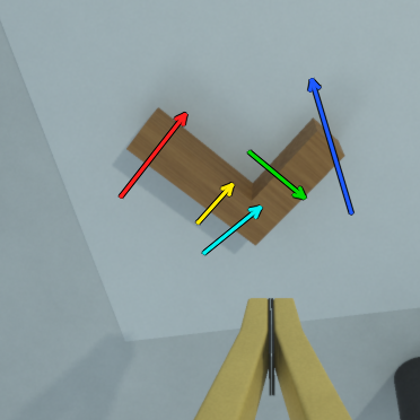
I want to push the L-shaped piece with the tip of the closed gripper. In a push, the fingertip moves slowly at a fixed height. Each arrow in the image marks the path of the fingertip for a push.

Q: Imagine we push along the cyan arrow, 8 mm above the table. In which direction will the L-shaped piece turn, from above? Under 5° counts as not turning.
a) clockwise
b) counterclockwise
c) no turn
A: b
